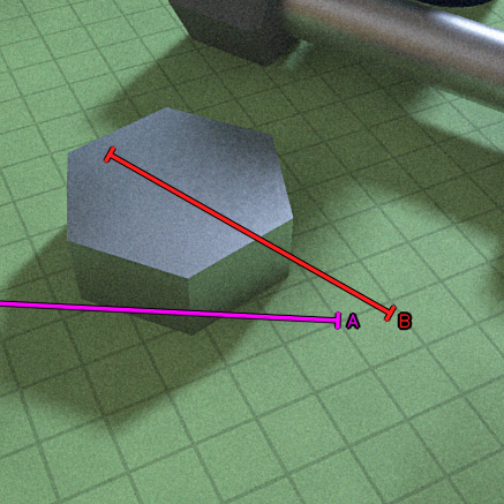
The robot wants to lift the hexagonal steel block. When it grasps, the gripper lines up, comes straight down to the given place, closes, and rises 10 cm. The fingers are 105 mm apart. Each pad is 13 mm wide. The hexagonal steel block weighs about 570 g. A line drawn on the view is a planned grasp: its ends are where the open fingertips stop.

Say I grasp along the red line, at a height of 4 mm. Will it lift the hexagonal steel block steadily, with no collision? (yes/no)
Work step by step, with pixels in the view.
Open fingertips: [109, 154] and [390, 313]
Way in: clear.
The fingers overlap it by 20 mm from their tips.
Width at the pads: 61 mm
Once gripped, the pads press on it about 10° from head-on.
Weight: about 570 g
Center of mass: [178, 215], 13 mm horizontally from the middle of where it's gripped
The pads can hold that.
Answer: yes
